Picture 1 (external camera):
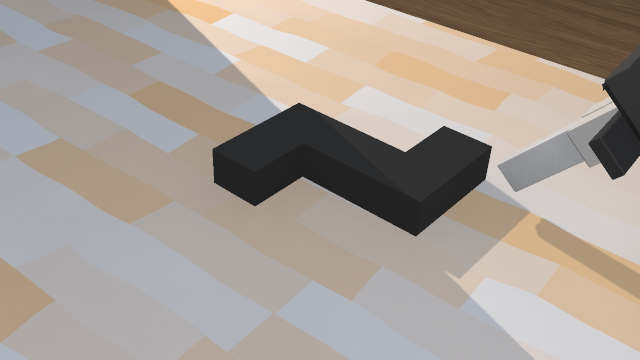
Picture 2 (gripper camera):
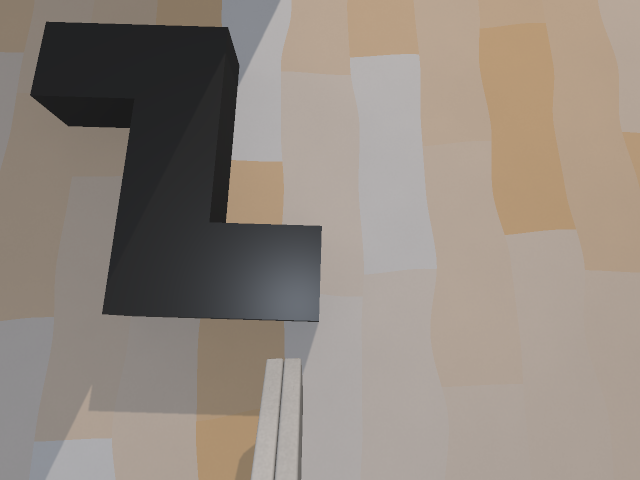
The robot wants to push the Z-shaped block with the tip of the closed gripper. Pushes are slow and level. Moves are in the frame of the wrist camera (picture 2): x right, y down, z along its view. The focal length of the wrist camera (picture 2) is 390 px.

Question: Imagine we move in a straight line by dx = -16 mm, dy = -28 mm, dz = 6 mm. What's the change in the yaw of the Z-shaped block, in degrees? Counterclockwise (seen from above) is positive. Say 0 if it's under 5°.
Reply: 0

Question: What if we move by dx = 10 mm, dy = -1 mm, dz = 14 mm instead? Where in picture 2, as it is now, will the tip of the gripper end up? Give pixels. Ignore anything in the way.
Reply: [317, 359]

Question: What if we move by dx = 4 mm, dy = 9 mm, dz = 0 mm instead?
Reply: [299, 407]

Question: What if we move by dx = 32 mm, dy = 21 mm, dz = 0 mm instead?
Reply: [390, 446]

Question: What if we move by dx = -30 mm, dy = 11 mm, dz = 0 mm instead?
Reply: [185, 412]
